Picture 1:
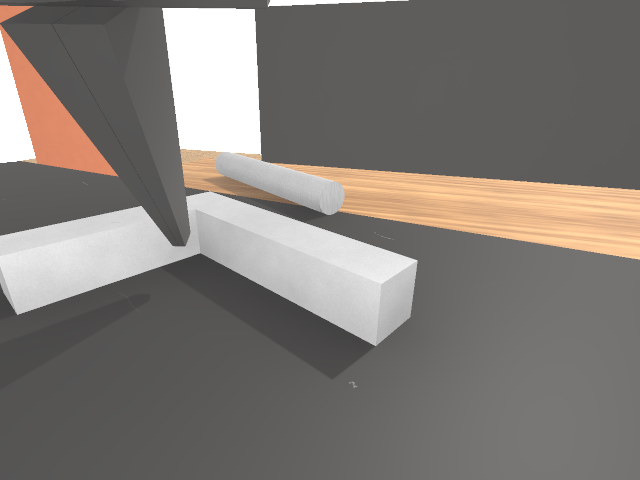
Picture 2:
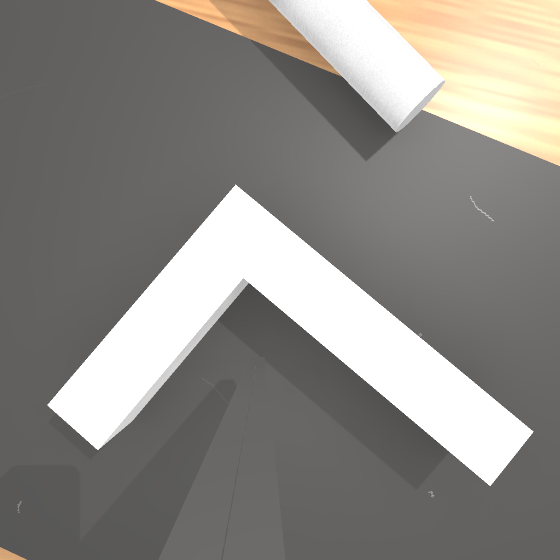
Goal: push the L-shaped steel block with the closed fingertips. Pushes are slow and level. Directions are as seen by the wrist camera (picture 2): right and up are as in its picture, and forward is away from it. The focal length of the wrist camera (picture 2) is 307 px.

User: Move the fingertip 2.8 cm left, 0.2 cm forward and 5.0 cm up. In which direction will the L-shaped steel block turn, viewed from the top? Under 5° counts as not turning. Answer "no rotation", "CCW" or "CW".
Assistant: CW
